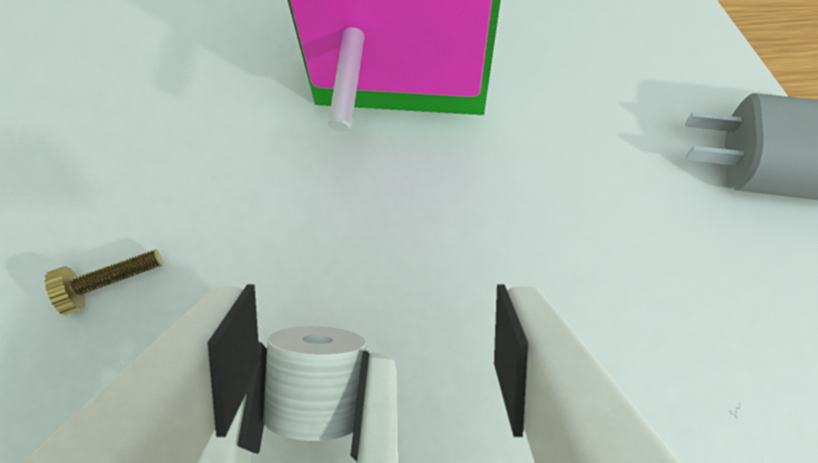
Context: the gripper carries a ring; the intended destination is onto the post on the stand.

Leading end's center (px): (317, 339)
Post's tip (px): (339, 127)
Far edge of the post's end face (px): (338, 132)
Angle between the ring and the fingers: 30.7°
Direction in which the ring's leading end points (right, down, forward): [0.08, -0.99, -0.12]
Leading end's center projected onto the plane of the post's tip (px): (348, 127)
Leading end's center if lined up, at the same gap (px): (306, 338)

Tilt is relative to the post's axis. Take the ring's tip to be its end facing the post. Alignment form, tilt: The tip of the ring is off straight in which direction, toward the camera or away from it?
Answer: The tip is off straight by 30.4° toward the camera.

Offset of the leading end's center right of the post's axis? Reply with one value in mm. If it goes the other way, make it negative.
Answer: 3

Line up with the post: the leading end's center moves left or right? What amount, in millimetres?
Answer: Left, 3 mm

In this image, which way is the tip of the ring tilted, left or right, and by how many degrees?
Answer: Left, 4.9 degrees
